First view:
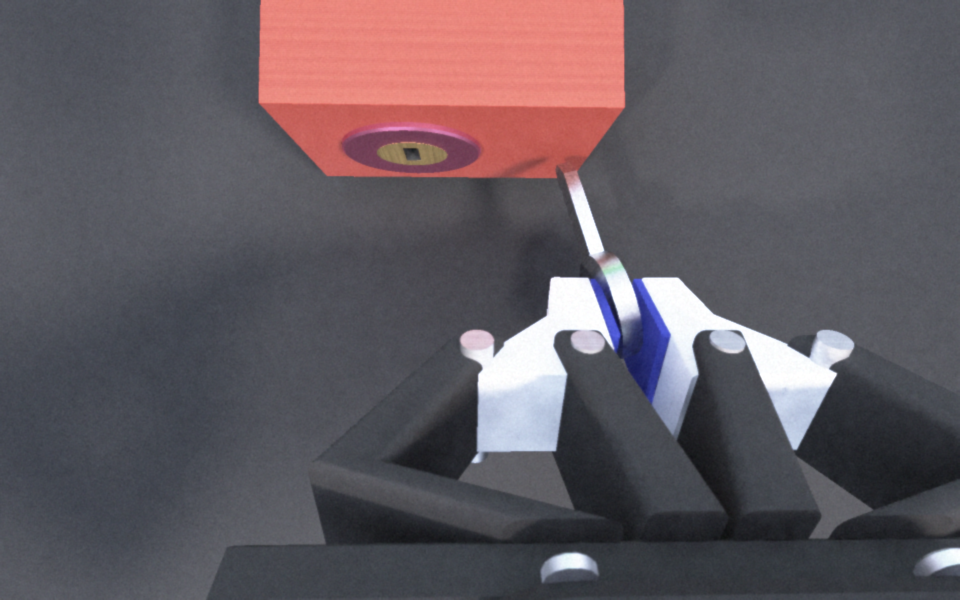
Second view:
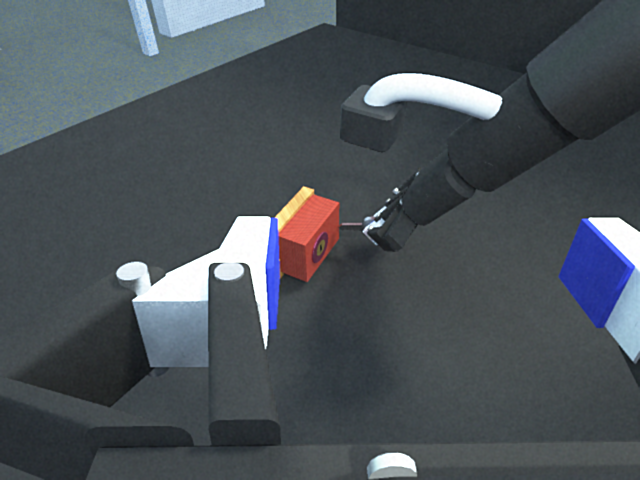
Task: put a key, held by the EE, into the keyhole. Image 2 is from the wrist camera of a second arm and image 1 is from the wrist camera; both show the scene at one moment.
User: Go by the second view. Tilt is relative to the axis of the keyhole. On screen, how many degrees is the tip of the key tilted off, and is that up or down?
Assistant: 17°, down
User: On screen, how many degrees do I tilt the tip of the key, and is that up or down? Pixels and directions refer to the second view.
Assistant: 17°, up
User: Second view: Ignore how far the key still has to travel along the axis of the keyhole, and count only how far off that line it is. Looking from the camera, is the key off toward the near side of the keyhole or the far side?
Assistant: Far side
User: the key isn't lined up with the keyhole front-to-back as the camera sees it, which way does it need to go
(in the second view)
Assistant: forward, toward the camera
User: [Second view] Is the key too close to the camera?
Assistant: No.
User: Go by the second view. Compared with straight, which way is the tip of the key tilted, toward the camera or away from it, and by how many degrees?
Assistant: Toward the camera, 4°
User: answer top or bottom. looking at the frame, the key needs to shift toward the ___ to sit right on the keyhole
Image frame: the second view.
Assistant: bottom
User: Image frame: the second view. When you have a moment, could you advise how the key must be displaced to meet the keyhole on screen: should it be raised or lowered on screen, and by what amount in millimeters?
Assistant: Lowered, 19.7 mm
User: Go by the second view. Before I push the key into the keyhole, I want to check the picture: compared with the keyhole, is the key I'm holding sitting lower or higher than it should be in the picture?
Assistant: higher
